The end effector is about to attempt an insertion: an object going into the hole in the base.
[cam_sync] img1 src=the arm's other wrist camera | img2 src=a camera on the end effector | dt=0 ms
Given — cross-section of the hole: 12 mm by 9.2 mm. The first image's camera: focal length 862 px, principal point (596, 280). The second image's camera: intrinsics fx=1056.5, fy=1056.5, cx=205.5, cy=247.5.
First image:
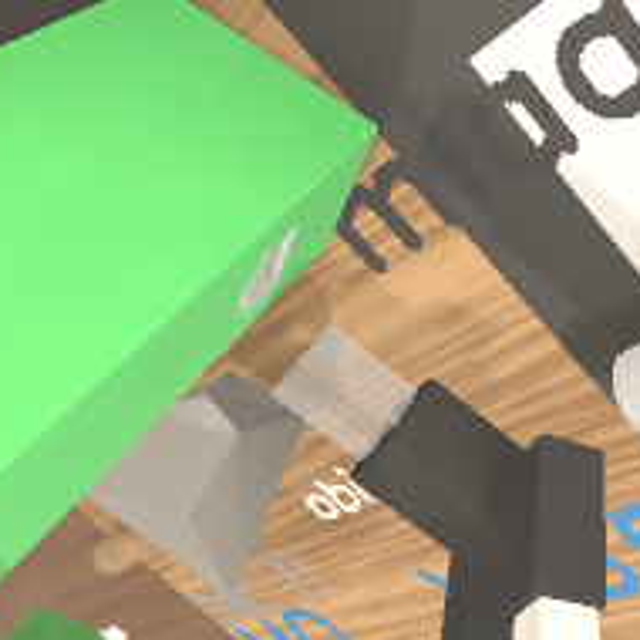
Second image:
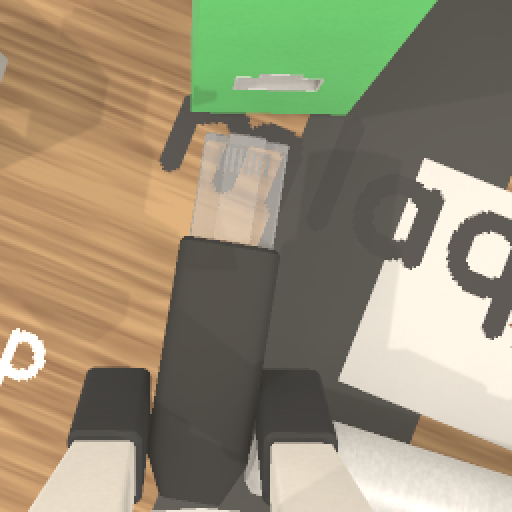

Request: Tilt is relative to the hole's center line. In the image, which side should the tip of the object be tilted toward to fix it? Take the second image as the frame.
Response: Left

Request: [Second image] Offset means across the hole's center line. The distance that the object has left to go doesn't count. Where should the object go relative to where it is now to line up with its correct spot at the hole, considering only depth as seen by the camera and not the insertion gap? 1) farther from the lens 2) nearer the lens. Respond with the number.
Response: 1

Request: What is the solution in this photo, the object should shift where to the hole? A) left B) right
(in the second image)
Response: B

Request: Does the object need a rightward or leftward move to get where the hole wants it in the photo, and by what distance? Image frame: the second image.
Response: Rightward, 4.4 mm
